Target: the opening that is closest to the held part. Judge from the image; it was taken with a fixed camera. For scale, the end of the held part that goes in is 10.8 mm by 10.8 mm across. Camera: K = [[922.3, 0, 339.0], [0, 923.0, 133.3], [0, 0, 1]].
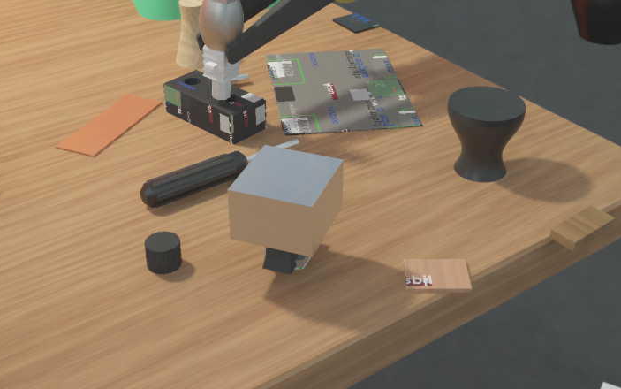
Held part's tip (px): x=221, y=96
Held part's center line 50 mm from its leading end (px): x=221, y=22
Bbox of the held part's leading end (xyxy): [212, 92, 229, 99]
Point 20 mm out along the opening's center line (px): x=229, y=69
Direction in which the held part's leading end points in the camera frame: [-0.07, 0.86, 0.50]
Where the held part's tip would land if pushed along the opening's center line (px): x=221, y=102
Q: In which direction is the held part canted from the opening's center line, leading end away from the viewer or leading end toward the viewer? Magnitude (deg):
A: Away, 1 deg
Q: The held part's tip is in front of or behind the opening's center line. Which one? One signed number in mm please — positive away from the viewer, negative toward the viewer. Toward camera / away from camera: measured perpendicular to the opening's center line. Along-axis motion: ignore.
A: -6
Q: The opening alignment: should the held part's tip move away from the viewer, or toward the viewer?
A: Away
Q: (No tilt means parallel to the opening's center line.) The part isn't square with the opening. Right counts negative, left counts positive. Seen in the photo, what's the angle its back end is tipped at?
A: -3°
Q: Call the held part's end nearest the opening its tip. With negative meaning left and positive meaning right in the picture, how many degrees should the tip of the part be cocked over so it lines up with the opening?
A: 3°
